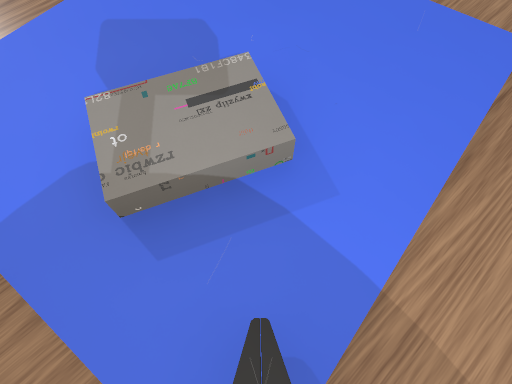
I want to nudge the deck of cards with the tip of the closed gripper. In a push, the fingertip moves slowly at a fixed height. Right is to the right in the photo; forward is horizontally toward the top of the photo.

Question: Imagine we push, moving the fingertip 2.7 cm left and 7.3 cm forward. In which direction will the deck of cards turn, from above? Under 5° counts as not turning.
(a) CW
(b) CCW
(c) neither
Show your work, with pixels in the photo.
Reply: The push goes from (260, 321) to (200, 154).
In the photo, it goes mostly up.
The center of mass is at (189, 128).
The push's line passes through the center of mass.
Pushing up, through the center of mass, slides it with almost no turn.
Answer: c
